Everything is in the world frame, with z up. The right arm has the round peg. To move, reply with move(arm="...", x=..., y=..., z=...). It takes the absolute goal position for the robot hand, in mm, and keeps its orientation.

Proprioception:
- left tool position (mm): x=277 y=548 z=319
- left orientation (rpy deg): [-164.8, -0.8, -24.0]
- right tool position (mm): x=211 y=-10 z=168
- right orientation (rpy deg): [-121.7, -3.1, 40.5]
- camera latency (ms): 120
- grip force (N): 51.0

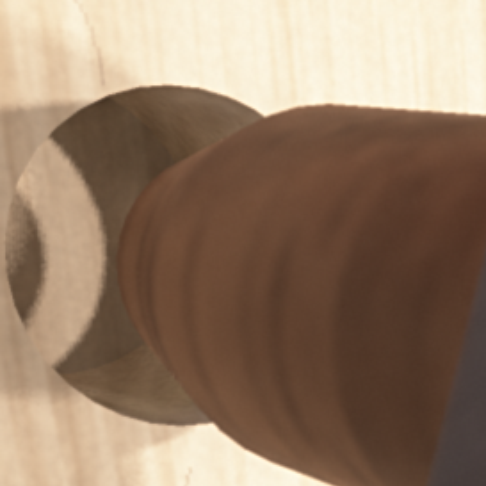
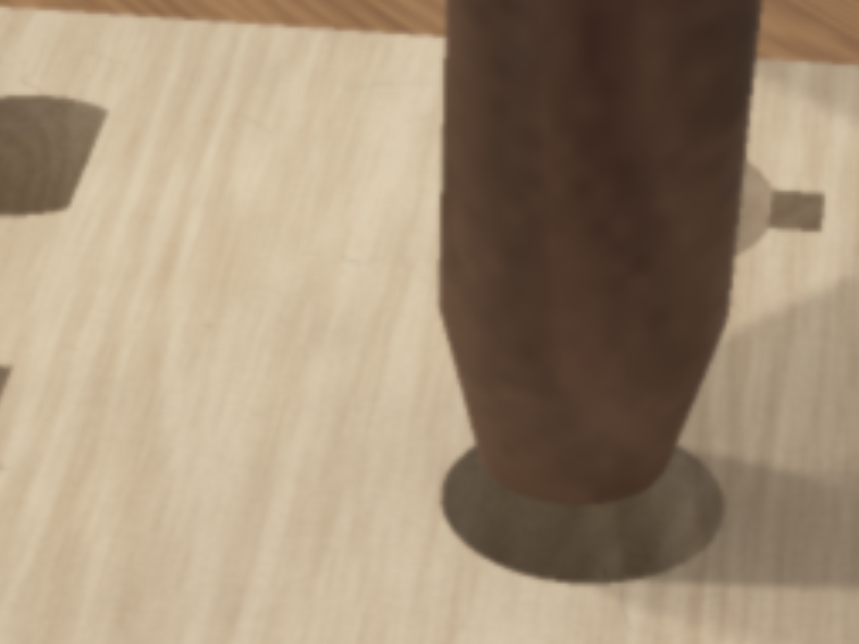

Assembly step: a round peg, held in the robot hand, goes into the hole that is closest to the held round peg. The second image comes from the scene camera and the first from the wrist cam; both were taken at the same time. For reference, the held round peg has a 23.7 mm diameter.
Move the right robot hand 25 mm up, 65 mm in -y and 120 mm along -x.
move(arm="right", x=91, y=-75, z=193)

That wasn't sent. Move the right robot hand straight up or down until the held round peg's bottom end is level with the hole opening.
move(arm="right", x=211, y=-10, z=163)

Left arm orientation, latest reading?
[-164.8, -0.8, -24.0]
